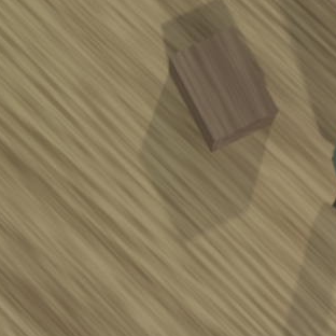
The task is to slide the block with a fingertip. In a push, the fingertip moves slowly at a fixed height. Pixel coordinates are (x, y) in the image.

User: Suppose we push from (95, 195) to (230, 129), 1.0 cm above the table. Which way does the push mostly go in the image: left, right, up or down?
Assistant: right

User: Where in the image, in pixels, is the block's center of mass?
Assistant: (221, 90)

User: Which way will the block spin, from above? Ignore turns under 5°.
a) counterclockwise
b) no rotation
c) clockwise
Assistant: a
